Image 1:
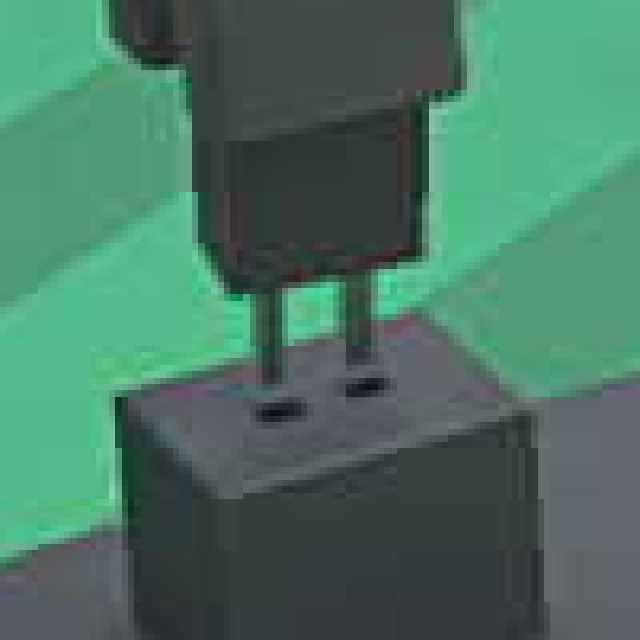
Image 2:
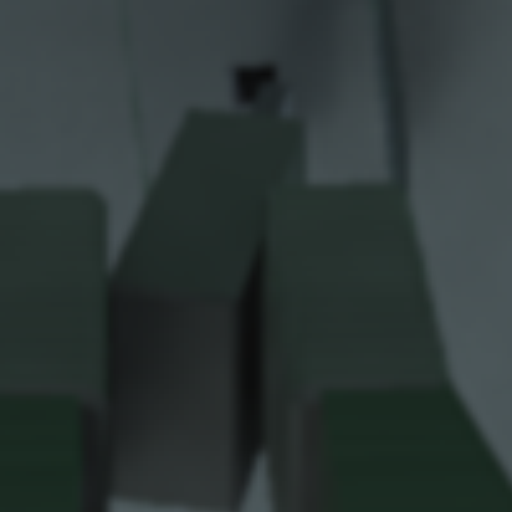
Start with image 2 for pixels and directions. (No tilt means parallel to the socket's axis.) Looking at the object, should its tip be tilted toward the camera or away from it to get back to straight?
away
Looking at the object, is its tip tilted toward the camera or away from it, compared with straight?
toward
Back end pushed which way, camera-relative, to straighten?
Toward the camera.
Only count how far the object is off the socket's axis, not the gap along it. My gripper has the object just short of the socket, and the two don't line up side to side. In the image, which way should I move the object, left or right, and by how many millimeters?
Left, 0.9 mm
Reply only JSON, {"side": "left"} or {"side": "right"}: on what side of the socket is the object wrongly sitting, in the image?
{"side": "right"}
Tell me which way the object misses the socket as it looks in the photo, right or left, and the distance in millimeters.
Right, 0.9 millimeters
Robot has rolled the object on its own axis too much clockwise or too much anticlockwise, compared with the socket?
clockwise
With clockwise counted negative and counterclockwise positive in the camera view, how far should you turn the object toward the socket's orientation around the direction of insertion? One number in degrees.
+7°
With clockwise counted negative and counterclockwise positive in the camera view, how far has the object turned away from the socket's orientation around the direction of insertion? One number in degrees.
-7°
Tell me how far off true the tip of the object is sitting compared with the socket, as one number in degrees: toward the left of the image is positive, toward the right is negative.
-8°
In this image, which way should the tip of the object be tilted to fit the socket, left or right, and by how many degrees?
Left, 8 degrees
